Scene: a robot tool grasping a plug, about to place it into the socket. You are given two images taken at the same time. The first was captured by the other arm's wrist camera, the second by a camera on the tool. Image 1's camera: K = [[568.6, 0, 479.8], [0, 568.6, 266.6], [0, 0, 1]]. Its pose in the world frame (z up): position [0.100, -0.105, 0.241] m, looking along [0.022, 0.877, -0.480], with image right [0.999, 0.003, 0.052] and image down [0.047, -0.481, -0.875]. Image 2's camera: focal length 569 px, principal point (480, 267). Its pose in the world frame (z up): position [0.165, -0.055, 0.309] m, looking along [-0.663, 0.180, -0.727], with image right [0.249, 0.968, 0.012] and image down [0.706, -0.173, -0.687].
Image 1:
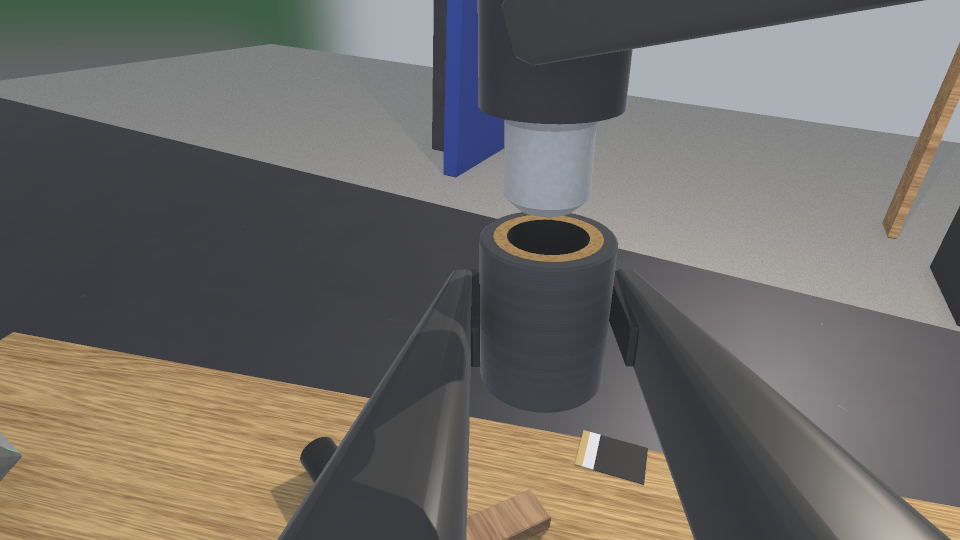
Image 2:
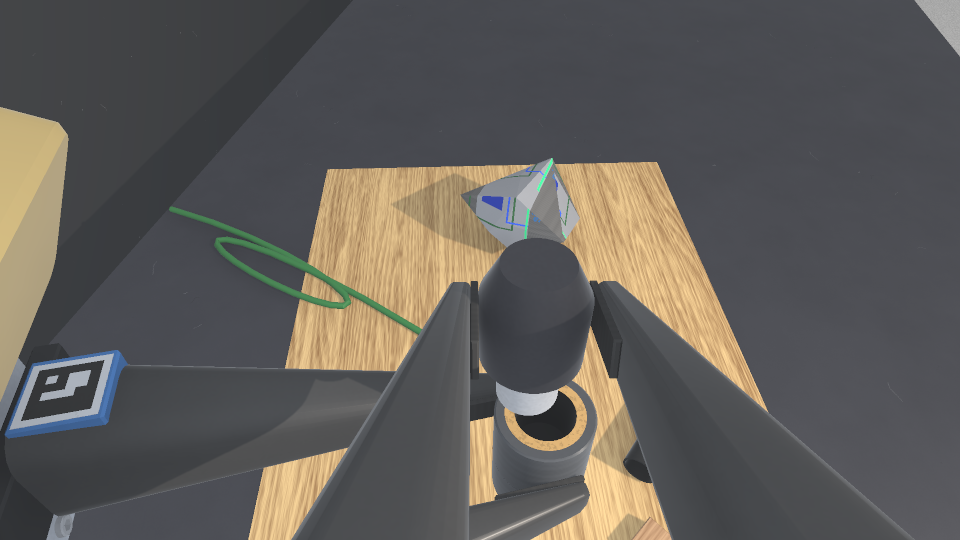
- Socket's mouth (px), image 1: (548, 236)
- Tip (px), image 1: (546, 205)
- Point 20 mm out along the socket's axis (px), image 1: (555, 105)
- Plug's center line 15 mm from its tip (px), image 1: (551, 97)
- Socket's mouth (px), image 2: (545, 413)
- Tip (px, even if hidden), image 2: (526, 393)
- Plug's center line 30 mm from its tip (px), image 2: (536, 287)
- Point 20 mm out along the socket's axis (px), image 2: (554, 352)
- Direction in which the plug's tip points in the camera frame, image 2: [0.00, 0.73, 0.69]
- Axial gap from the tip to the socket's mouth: 6.9 mm
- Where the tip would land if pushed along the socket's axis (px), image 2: (524, 413)
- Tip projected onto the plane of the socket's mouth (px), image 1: (543, 248)
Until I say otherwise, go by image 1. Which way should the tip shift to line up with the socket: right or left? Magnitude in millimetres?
Right, 0.6 mm
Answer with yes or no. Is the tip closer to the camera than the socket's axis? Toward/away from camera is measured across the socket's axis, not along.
Yes
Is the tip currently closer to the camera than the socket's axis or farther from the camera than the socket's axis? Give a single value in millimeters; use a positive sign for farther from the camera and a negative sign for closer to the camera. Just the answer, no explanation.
-4.4
